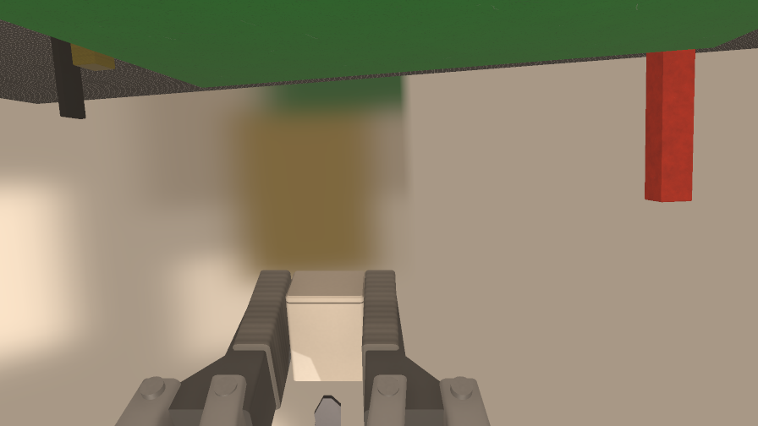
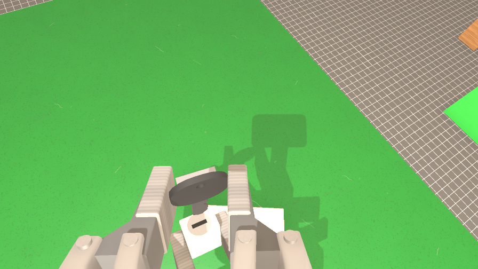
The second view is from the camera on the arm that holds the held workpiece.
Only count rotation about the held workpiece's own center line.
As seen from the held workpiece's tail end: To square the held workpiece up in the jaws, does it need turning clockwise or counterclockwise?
clockwise

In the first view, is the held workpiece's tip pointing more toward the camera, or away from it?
toward

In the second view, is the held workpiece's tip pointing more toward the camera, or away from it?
away
